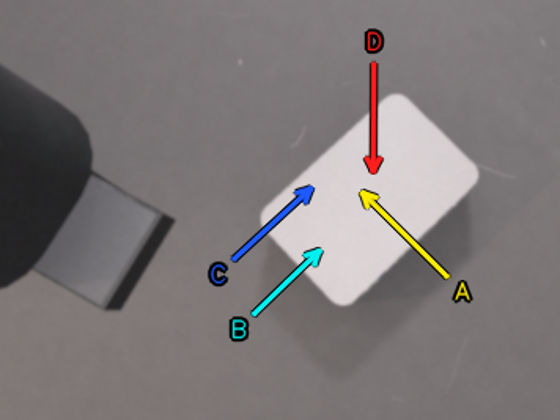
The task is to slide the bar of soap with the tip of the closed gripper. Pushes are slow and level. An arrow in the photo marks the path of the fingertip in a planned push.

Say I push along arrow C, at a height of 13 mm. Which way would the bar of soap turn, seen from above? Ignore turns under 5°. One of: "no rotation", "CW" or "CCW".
CW
